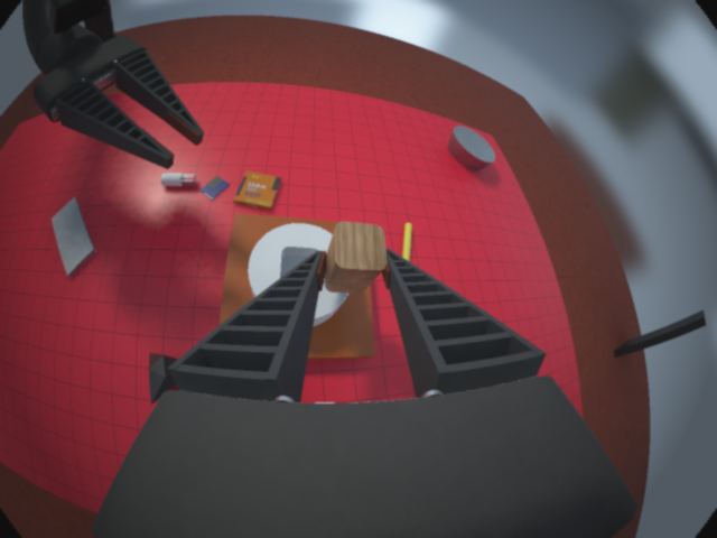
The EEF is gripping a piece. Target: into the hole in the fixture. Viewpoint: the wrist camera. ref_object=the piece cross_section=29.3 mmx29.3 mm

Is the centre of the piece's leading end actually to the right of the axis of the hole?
yes
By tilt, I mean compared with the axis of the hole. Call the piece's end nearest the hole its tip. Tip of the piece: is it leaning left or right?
Right.
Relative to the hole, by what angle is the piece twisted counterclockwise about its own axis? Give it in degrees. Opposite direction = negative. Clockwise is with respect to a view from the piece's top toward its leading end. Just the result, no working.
-1
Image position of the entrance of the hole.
[301, 265]
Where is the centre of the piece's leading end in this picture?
[345, 272]
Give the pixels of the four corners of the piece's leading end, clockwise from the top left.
[324, 252], [364, 255], [366, 293], [324, 292]
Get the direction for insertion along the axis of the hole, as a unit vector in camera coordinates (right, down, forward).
[-0.29, 0.40, 0.87]
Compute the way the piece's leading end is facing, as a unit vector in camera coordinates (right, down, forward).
[-0.25, 0.38, 0.89]
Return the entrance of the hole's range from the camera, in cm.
20.3 cm
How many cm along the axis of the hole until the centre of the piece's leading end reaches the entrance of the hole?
1.7 cm
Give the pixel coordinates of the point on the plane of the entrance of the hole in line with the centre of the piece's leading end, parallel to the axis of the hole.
[339, 281]
